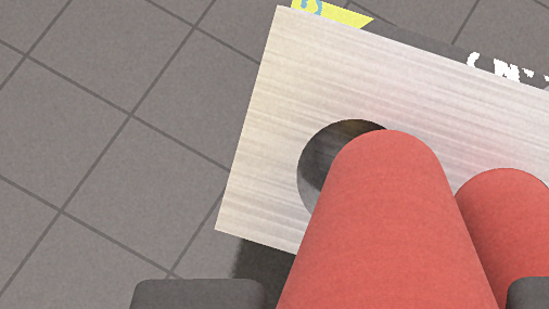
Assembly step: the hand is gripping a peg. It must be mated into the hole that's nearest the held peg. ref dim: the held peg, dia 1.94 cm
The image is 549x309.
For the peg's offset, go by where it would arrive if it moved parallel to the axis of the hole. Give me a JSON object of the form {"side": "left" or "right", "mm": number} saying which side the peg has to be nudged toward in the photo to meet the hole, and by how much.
{"side": "left", "mm": 5.3}
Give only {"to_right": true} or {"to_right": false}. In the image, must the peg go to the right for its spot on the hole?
{"to_right": false}
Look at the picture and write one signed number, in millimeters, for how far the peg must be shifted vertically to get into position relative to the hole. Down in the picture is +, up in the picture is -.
-0.8 mm
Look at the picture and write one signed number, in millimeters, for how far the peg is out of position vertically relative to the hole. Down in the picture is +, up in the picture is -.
+0.8 mm
